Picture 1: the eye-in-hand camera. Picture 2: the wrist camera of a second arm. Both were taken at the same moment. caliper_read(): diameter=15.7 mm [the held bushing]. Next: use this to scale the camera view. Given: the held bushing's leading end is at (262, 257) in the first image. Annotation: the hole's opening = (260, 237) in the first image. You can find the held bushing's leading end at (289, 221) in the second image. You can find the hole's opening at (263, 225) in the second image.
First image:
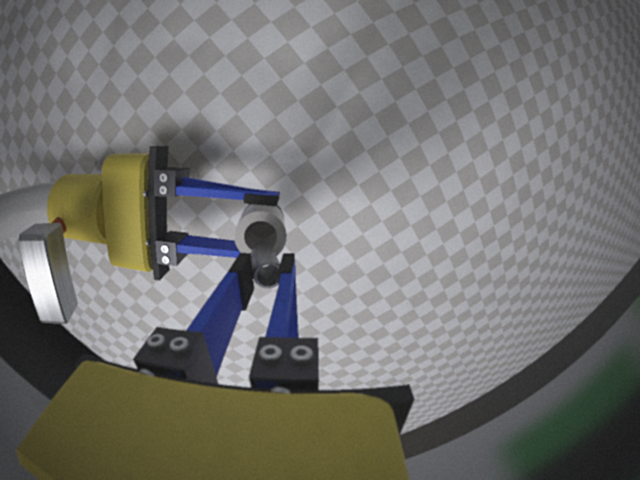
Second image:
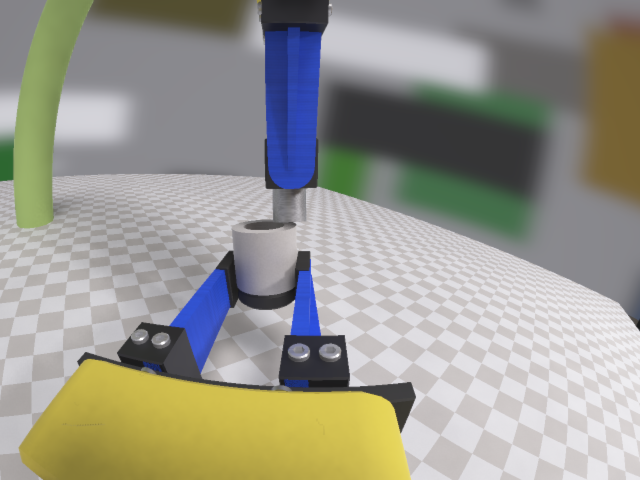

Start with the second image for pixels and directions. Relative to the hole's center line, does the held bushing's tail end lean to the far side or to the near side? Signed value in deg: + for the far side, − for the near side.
9
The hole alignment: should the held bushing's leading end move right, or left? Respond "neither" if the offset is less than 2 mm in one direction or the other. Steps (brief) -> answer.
Tip at (289, 221), hole at (263, 225)
Gap along the axis ≈ 1.4 mm
Pushed straight in, it lands at (289, 224)
Its miss has a component of 25.9 px right
Scale that way ≈ 2.13 px/mm
Offset = 25.9 / 2.13 = 12.2 mm
=> Left
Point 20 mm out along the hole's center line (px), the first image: (258, 249)
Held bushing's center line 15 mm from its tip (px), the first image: (266, 268)
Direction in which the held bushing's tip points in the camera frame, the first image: [-0.31, -0.32, 0.90]
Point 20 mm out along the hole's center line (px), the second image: (262, 182)
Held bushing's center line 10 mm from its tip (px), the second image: (289, 200)
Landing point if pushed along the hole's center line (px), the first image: (262, 256)
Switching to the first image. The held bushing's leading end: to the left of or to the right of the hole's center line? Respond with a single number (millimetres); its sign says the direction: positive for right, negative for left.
2.4
